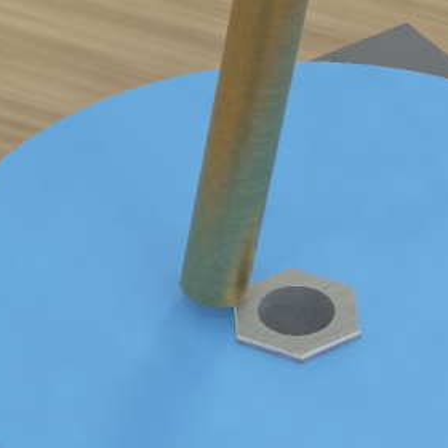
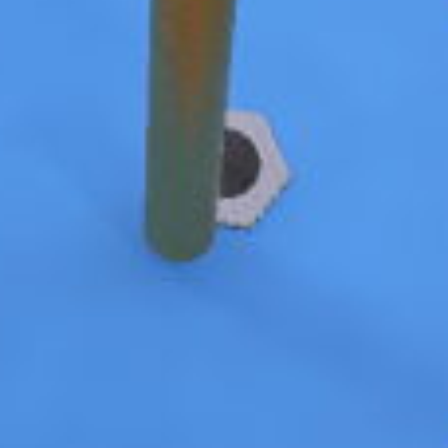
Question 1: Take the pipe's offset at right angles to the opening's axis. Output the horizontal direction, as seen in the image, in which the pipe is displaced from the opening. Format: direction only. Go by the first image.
left
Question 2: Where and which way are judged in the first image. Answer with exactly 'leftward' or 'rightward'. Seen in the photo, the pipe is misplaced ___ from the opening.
leftward
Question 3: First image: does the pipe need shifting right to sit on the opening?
yes
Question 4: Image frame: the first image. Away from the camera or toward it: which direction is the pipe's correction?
Toward the camera.
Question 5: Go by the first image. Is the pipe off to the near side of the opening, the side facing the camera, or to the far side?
far
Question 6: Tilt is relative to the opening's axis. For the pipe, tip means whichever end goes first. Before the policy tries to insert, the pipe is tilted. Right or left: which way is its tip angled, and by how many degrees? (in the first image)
Left, 9 degrees
